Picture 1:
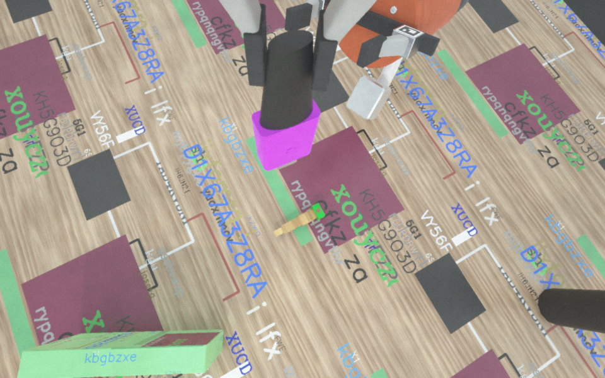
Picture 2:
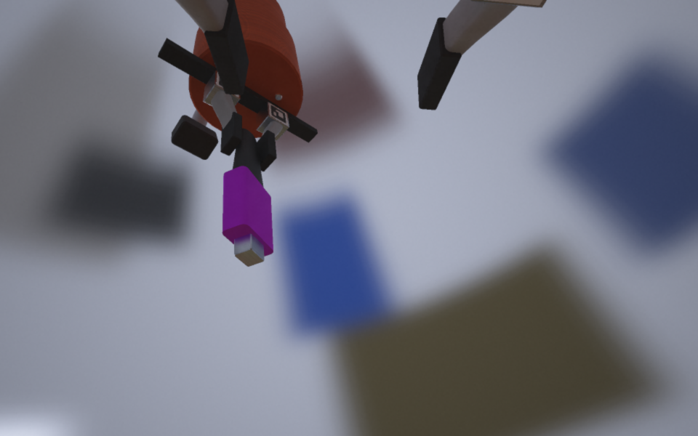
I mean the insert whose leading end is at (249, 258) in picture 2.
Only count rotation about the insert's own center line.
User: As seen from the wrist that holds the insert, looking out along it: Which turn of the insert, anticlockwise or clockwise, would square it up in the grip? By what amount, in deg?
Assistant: clockwise, 29 degrees

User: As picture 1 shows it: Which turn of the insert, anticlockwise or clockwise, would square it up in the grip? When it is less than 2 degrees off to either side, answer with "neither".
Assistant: clockwise

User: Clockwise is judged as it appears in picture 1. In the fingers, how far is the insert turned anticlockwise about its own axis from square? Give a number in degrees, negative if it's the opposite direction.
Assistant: 29

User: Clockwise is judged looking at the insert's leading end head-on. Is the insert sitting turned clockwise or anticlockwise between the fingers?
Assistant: clockwise
